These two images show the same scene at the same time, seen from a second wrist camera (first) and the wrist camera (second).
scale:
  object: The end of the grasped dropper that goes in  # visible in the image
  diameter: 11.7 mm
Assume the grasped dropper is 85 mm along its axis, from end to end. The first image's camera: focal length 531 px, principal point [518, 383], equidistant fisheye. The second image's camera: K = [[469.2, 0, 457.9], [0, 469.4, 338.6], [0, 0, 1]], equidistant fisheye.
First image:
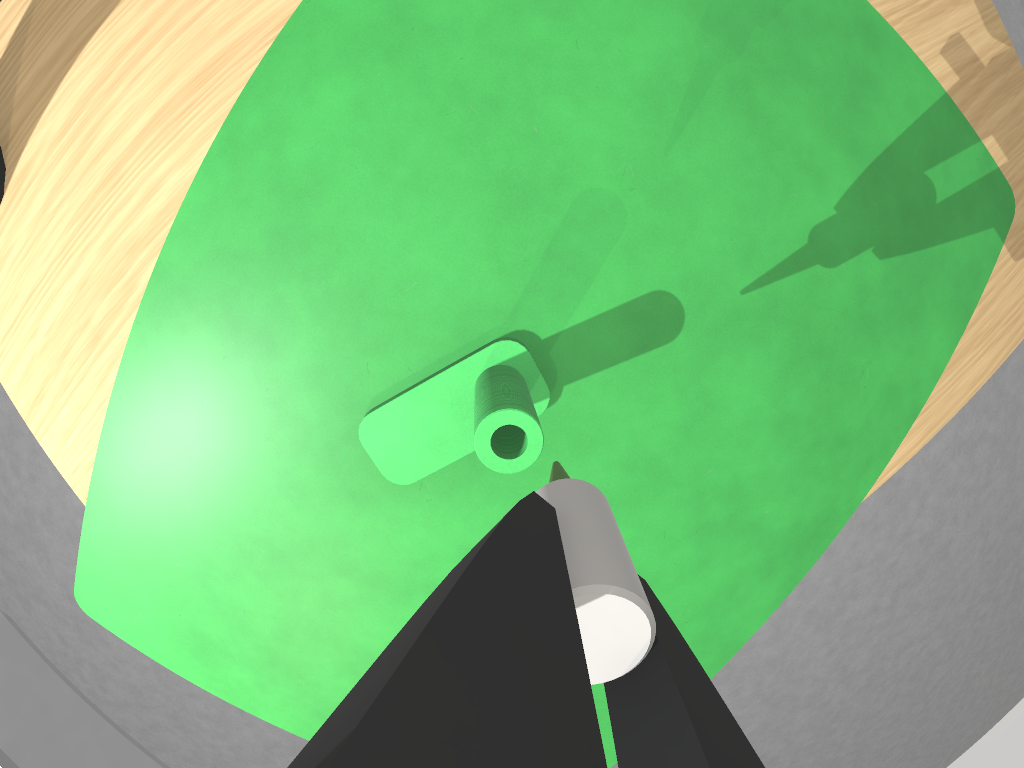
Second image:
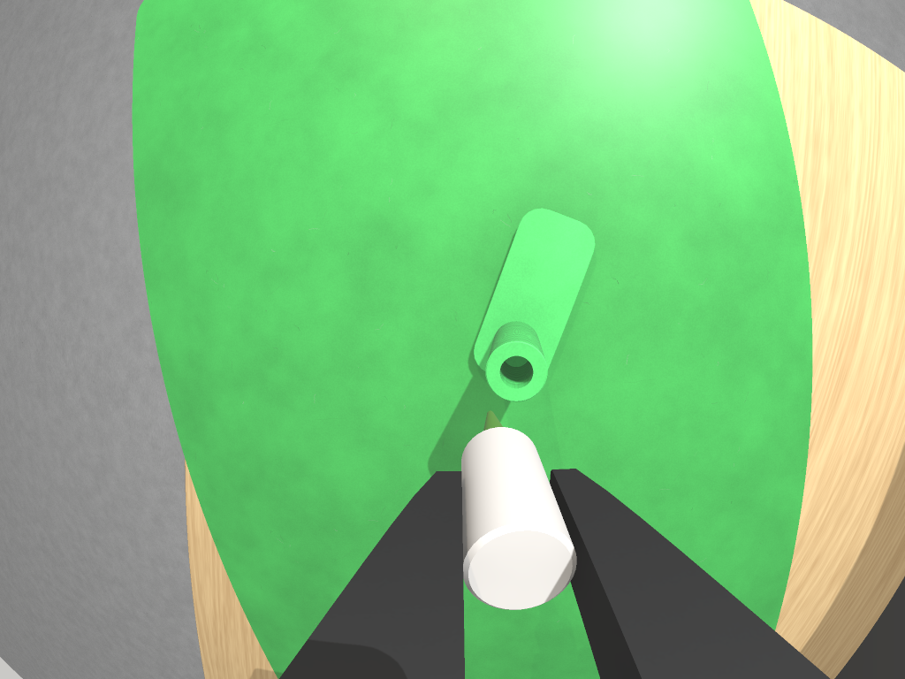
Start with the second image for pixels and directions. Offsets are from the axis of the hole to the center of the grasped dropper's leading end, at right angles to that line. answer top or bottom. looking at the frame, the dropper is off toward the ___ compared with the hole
bottom
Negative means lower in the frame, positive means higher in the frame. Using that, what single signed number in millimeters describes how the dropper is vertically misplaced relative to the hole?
-9.5 mm
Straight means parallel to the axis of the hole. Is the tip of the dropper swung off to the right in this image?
No.
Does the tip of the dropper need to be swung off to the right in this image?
Yes.
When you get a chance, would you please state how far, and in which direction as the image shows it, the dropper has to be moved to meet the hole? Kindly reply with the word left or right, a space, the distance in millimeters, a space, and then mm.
right 8.6 mm
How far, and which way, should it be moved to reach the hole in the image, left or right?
8.6 mm right
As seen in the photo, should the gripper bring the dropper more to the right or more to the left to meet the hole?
It should bring it more to the right.
